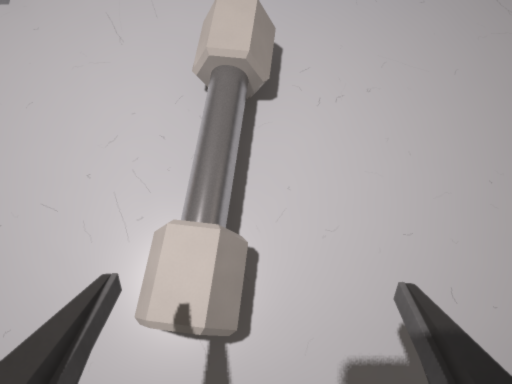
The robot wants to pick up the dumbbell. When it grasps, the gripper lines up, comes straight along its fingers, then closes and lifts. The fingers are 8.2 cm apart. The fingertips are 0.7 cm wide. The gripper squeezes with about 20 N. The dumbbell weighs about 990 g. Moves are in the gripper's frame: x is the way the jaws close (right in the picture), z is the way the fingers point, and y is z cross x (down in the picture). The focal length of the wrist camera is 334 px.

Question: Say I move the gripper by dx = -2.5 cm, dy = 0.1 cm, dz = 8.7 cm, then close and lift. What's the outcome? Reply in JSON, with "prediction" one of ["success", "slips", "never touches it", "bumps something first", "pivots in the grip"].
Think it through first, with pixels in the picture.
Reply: Open fingertips: (135, 163) and (290, 168)
Their height above the table: 3.3 cm
Way in: clear.
The fingers overlap it by 0.4 cm from their tips.
They meet a corner or a slope.
That's too steep for friction to hold.
Answer: {"prediction": "slips"}

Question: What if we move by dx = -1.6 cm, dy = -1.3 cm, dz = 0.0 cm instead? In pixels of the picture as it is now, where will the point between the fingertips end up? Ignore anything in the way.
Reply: (200, 249)

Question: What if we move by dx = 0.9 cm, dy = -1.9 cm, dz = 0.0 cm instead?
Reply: (291, 234)
